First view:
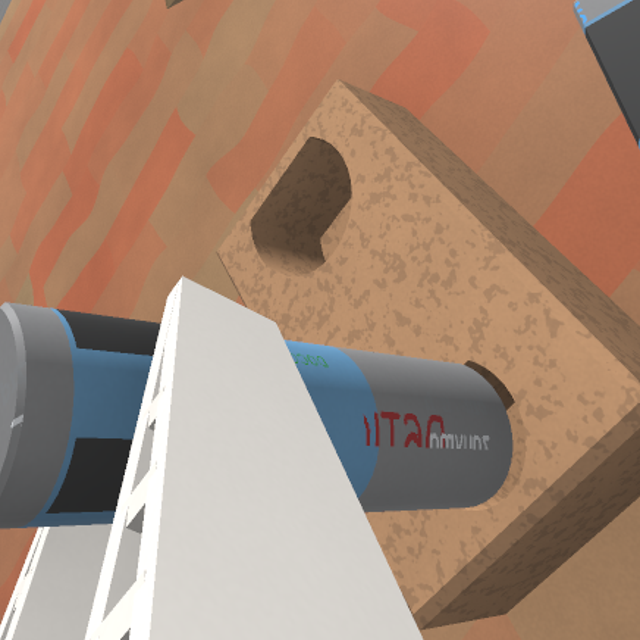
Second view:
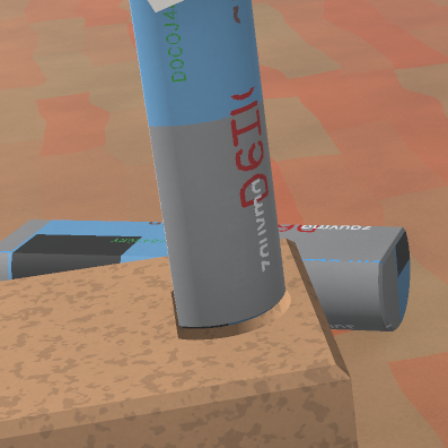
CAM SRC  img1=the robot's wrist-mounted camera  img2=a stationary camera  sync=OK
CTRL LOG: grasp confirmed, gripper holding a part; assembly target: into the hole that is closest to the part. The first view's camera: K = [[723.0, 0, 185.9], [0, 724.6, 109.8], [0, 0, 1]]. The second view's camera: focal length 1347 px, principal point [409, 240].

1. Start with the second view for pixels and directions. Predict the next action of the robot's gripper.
It's lined up and straight, so guide it straight in.
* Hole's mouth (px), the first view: [459, 431]
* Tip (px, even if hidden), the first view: [452, 431]
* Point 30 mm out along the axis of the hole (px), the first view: [349, 425]
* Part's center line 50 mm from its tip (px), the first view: [246, 421]
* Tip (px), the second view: [216, 299]
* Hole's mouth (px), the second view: [217, 307]
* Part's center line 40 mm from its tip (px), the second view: [184, 75]
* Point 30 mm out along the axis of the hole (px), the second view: [194, 143]
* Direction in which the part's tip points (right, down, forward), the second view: [0.07, 0.93, 0.37]
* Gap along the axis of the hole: 2 mm
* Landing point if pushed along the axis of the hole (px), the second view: [217, 308]
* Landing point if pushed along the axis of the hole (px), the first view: [457, 432]
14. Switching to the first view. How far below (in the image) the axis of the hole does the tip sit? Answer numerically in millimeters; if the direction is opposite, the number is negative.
0
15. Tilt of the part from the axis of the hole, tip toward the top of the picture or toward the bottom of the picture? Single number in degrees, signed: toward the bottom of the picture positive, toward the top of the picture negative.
0
